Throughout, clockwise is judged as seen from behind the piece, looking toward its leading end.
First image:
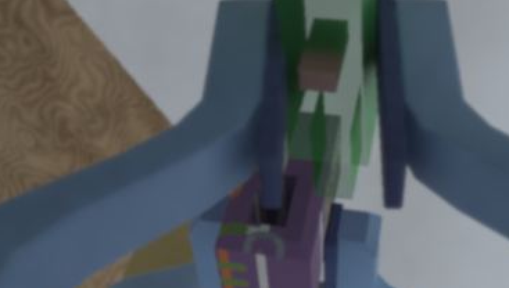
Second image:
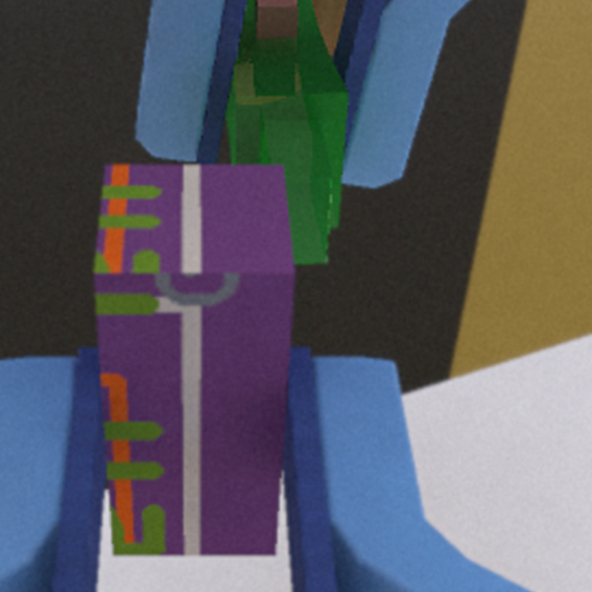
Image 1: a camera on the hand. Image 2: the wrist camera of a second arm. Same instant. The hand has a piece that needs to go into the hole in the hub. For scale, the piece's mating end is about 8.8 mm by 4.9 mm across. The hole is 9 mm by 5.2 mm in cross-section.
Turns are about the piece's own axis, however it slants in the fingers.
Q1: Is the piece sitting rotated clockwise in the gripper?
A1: yes
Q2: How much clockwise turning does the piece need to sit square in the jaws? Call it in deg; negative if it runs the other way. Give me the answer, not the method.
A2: -10
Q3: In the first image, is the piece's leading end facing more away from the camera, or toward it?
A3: away
